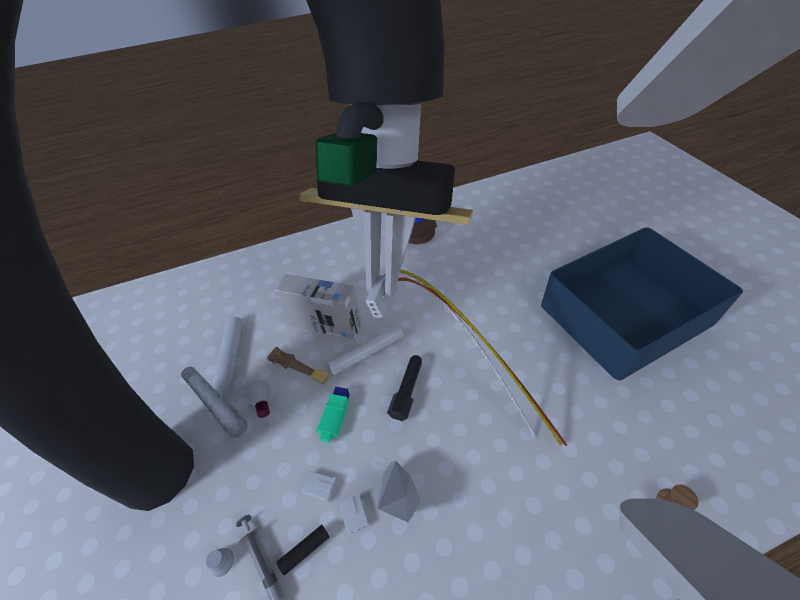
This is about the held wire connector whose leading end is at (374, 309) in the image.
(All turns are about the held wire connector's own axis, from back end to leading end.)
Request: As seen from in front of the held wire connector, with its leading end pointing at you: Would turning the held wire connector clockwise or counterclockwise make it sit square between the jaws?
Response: Clockwise
